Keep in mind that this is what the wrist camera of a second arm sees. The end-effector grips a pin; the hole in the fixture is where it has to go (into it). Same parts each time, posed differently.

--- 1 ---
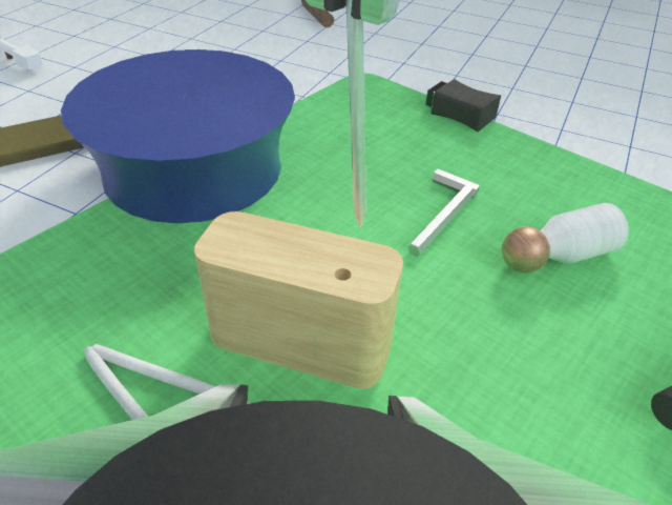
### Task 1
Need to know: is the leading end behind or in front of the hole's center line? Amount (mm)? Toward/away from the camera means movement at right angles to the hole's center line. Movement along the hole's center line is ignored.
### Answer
6 mm behind

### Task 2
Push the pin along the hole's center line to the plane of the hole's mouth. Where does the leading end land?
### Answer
[357, 259]

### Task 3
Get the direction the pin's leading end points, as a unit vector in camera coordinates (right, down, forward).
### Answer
[0.05, 0.71, 0.70]

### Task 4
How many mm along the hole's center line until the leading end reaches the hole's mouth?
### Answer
11 mm

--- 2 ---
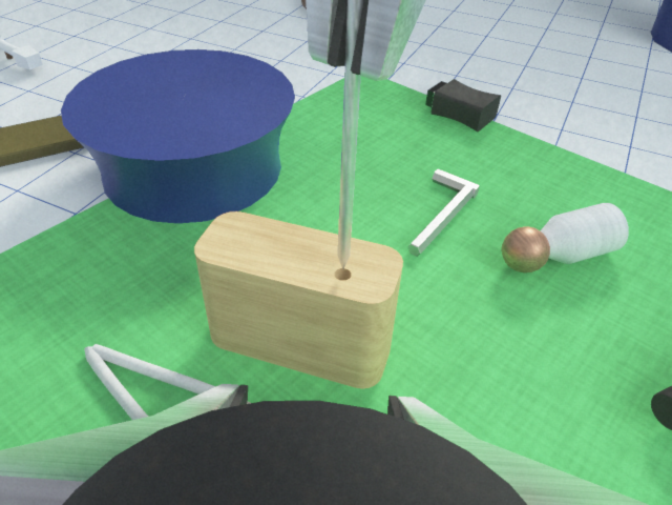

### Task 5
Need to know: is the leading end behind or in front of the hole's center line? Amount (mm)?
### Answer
0 mm

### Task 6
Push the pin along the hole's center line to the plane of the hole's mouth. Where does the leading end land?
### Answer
[342, 274]

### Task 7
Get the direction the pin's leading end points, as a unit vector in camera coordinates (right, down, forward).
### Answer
[-0.02, 0.73, 0.68]

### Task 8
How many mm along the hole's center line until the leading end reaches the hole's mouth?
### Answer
2 mm

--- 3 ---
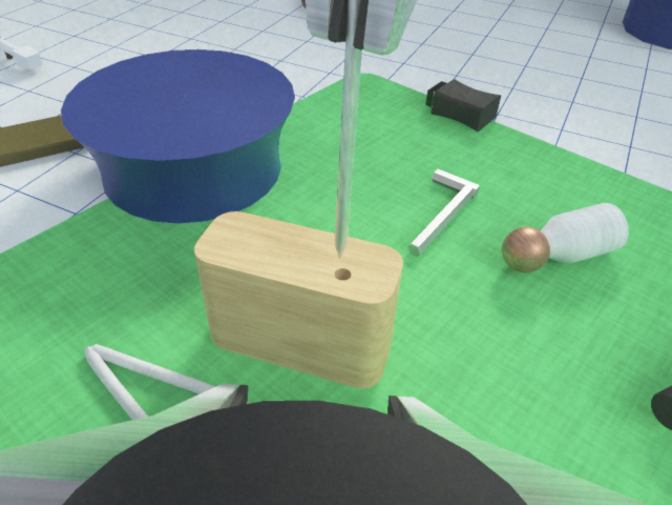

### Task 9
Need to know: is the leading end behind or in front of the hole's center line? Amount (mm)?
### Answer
1 mm in front

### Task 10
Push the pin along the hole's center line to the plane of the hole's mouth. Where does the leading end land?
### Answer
[338, 278]

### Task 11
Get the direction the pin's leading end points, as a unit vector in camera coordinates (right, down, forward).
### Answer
[-0.04, 0.74, 0.67]

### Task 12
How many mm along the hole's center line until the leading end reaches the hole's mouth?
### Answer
7 mm

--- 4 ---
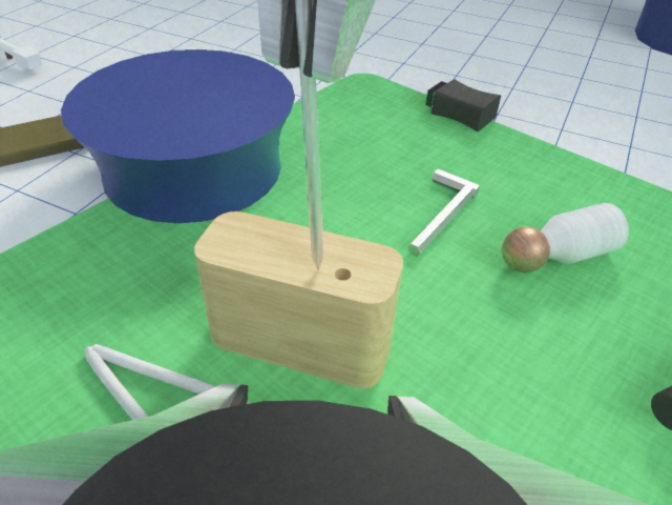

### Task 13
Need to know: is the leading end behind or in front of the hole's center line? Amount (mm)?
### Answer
1 mm behind

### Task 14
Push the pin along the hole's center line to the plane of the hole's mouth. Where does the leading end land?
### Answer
[318, 270]

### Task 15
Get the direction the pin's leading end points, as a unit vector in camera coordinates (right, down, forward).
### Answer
[0.02, 0.75, 0.66]

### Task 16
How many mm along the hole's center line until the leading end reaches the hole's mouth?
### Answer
0 mm

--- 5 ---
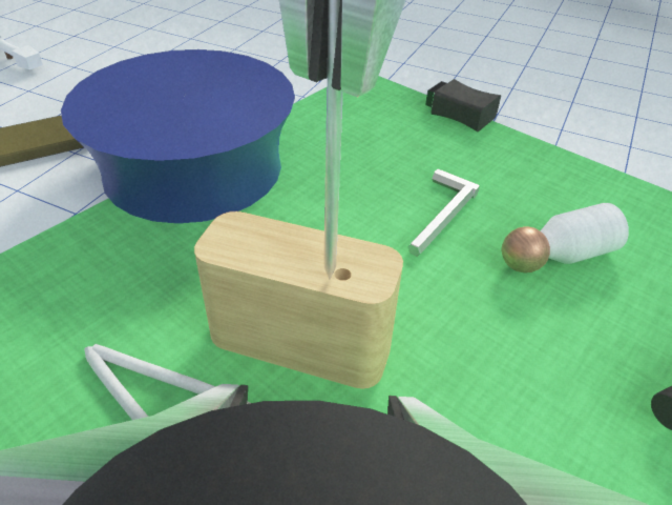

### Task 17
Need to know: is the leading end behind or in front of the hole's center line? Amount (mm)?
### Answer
2 mm in front

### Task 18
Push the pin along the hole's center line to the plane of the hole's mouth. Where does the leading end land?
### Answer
[329, 279]

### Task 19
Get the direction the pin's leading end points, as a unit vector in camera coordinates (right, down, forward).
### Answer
[-0.02, 0.73, 0.68]

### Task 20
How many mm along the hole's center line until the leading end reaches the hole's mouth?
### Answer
0 mm

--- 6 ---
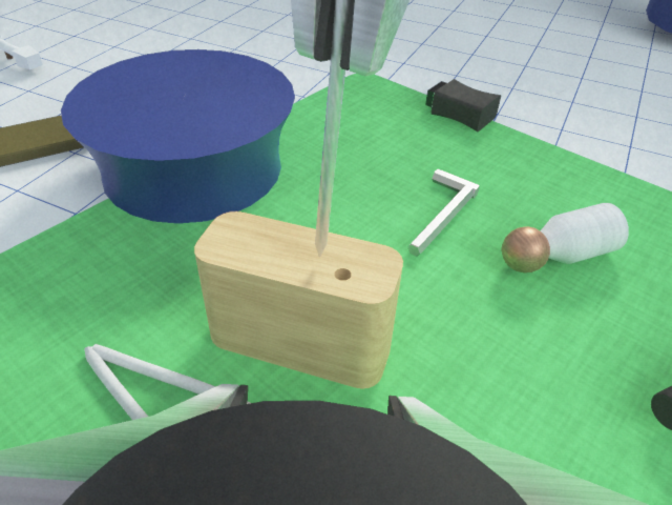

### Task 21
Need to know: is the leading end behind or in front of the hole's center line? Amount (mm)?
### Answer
4 mm behind

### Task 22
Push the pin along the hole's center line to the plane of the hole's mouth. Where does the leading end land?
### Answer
[319, 262]

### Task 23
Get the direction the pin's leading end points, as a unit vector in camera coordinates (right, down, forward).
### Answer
[-0.08, 0.71, 0.70]

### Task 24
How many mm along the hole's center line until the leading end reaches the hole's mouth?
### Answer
2 mm

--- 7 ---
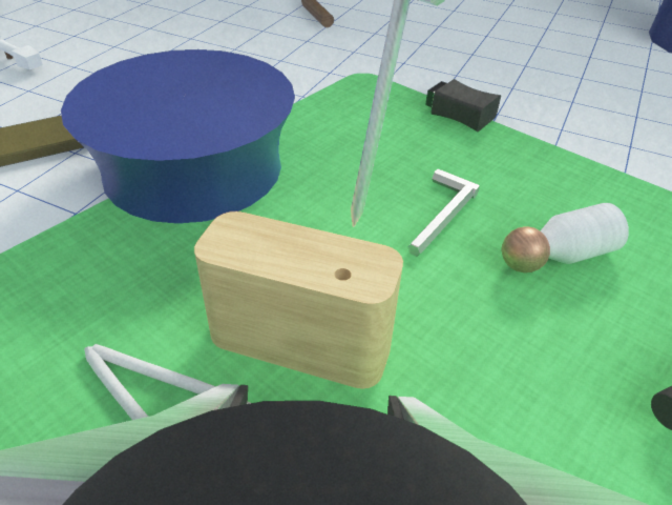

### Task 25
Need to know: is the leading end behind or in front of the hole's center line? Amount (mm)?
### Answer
3 mm behind

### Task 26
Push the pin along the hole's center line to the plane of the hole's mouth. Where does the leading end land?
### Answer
[351, 266]

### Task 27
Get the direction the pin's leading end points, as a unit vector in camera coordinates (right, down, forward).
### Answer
[-0.16, 0.80, 0.58]

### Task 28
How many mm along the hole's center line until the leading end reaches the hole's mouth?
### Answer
13 mm

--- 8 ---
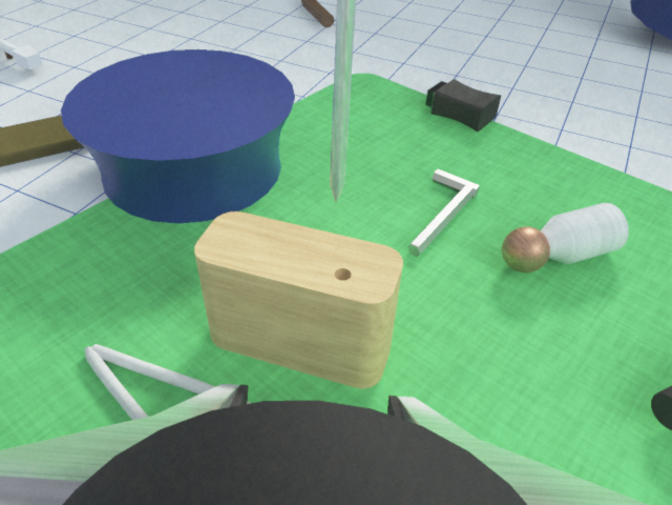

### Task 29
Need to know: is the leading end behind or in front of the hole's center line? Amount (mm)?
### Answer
5 mm in front

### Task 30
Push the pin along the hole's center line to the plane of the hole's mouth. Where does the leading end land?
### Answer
[333, 290]

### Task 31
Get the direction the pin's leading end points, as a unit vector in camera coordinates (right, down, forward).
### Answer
[-0.03, 0.71, 0.71]

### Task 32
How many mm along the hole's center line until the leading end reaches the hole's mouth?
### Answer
26 mm
